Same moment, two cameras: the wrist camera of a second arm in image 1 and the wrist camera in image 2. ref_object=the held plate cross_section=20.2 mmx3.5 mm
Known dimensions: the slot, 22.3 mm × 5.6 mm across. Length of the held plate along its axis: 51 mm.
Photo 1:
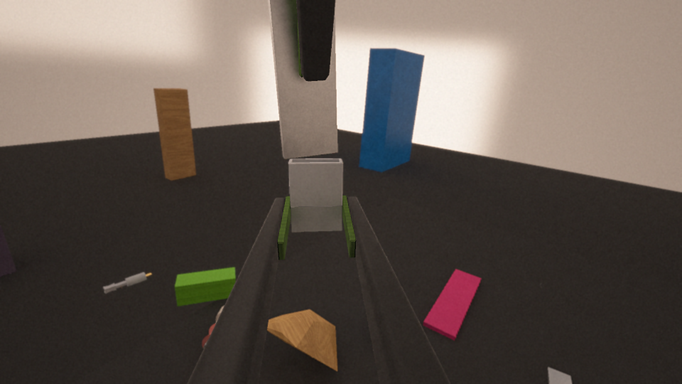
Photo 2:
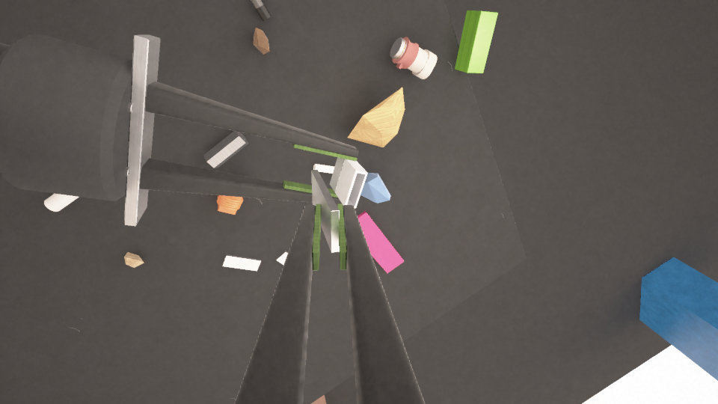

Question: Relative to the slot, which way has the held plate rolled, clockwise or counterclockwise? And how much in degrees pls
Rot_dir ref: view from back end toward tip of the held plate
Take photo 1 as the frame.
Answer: 16° counterclockwise

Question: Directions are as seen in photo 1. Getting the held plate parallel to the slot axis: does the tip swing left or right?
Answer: left

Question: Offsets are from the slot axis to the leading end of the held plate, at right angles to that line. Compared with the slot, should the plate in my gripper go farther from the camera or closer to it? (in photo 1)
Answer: It should go farther from the camera.

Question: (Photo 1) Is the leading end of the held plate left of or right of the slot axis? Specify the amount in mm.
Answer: 2 mm left

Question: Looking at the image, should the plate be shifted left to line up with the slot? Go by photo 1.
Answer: No
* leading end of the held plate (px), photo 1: [310, 154]
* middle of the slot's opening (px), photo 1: [315, 160]
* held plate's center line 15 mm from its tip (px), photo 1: [308, 113]
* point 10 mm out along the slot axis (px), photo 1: [315, 139]
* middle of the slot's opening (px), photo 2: [355, 190]
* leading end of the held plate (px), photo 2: [314, 187]
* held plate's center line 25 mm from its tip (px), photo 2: [323, 206]
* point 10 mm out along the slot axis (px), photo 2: [361, 197]
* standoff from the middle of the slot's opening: 10 mm
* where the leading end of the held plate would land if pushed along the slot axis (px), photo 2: [311, 179]
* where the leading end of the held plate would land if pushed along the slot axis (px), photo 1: [311, 180]
